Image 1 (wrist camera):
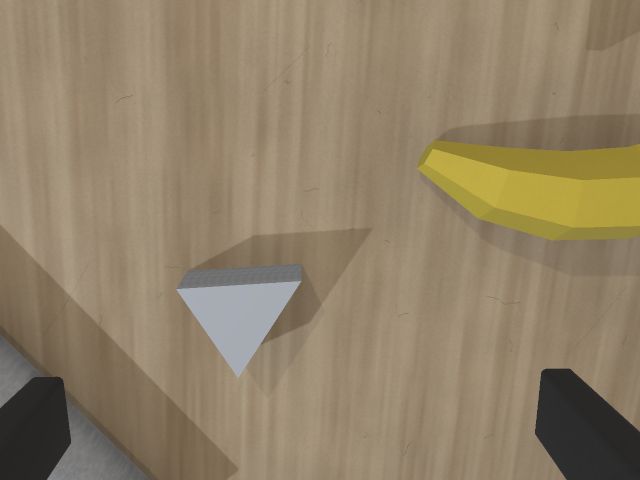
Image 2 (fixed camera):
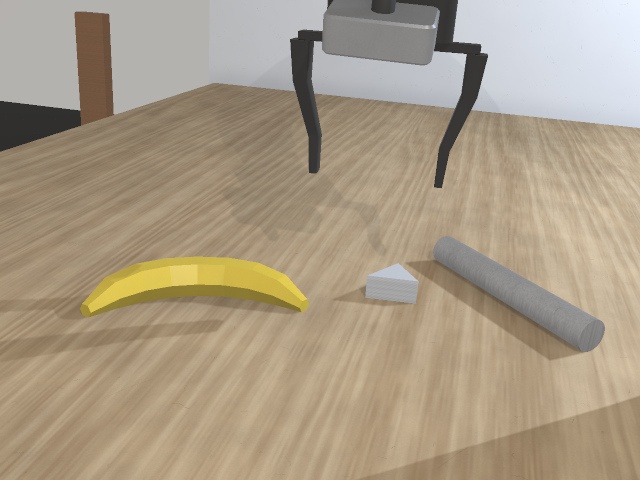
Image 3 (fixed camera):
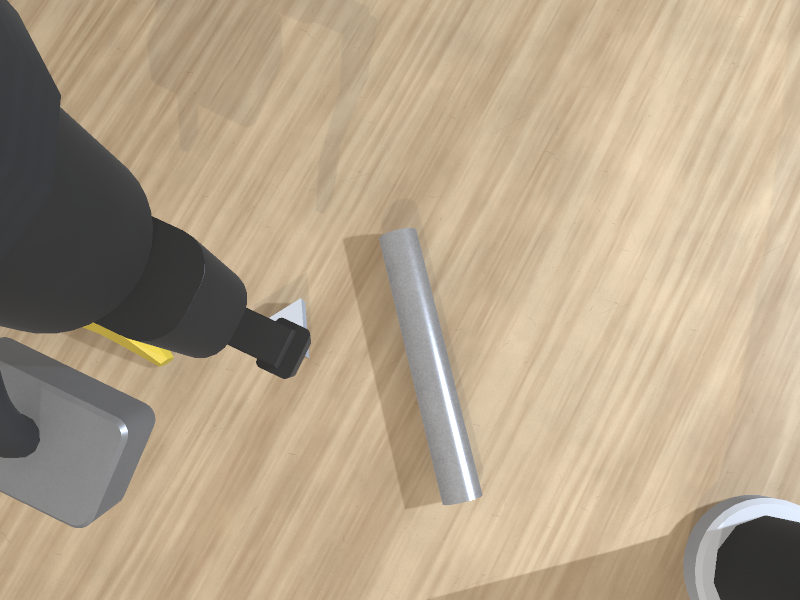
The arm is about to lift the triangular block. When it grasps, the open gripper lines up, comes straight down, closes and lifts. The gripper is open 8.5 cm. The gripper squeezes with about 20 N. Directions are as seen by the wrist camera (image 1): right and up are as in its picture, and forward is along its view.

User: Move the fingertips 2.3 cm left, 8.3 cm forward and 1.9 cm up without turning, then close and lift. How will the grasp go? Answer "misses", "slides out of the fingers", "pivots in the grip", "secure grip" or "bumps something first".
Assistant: secure grip

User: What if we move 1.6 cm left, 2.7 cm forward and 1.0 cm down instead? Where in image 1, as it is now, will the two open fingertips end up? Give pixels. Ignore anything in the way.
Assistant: (48, 420) and (422, 414)

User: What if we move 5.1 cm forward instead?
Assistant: (151, 354) and (466, 349)
